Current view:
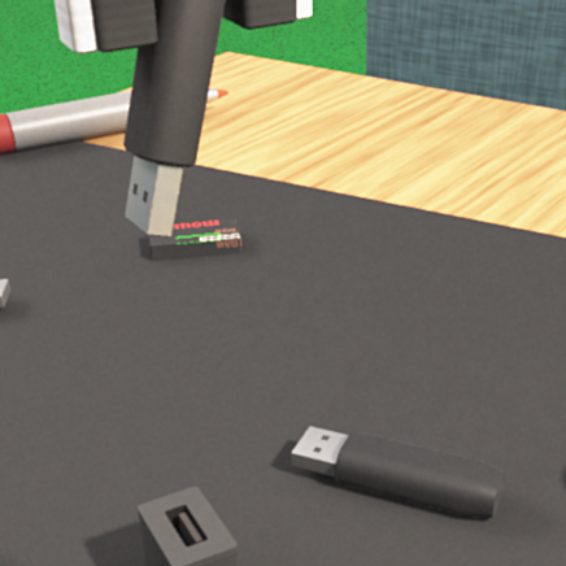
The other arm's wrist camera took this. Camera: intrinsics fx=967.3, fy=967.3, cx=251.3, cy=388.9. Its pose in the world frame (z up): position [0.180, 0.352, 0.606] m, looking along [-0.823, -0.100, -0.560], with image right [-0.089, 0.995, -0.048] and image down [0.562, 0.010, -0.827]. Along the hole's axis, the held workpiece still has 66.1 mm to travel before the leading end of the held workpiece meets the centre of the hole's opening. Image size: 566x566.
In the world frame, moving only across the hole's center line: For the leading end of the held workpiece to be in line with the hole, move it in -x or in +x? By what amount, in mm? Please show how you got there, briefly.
Move right ≈ 0.7 mm, along [-0.22, 0.97, 0.00]
Move away from the camera ≈ -2.8 mm, along [-0.97, -0.22, 0.00]
x: 0.7 × -0.22 + -2.8 × -0.97 = 2.6 mm
Final answer: +x, 2.6 mm
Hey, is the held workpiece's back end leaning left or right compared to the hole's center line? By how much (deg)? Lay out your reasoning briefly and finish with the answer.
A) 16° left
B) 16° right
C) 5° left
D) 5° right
Tip at (147, 227)
30 mm back along its center line: (177, 45)
If it were straight, that would be at (126, 48)
The difference has a component of 51.6 px right
At about 6.35 px/mm, that's 51.6 / 6.35 = 8.1 mm
Its back end leans asin(8.1 / 30) = 16° that way, so its tip points left
Final answer: B
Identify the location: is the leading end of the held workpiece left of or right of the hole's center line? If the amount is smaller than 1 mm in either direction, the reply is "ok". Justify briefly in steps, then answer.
Tip at (147, 227), hole at (185, 525)
Gap along the axis ≈ 66.1 mm
Pushed straight in, it lands at (181, 516)
Its miss has a component of 3.4 px left
Scale that way ≈ 4.8 px/mm
Offset = 3.4 / 4.8 = 0.7 mm
Final answer: ok
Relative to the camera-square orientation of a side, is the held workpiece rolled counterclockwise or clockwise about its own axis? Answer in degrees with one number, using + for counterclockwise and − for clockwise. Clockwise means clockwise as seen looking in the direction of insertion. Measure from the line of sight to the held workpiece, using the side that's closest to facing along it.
21
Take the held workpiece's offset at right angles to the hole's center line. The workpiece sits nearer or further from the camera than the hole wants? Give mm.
Further, 2.8 mm.
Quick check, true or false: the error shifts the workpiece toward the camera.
False
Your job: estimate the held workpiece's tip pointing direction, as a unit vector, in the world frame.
[0.24, -0.22, -0.94]
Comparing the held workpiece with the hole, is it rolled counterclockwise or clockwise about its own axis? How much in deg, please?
clockwise, 2°
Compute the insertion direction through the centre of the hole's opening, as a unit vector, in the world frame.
[0.00, 0.00, -1.00]
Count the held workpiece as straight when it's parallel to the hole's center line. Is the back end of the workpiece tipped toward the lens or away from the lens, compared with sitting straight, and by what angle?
Away from the lens, 11°
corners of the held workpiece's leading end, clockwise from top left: (124, 216), (148, 219), (171, 237), (146, 235)
